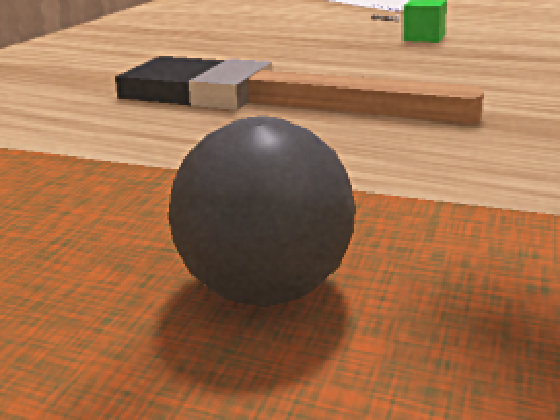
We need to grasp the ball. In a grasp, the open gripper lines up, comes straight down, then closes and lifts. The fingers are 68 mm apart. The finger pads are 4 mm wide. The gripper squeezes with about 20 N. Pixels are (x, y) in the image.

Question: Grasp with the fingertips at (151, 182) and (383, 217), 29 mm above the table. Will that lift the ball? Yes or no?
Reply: Yes
